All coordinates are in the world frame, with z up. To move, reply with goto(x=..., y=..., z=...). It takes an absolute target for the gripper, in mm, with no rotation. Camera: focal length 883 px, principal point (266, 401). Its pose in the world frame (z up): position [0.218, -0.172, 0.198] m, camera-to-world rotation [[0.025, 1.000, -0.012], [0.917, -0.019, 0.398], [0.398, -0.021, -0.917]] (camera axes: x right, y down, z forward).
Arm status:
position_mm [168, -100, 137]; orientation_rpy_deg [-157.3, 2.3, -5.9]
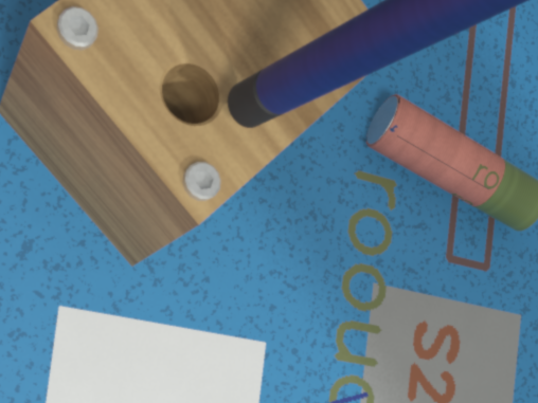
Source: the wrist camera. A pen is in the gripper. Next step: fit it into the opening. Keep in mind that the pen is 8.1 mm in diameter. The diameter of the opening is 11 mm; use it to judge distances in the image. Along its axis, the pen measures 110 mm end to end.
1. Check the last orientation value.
[-157.3, 2.3, -5.9]
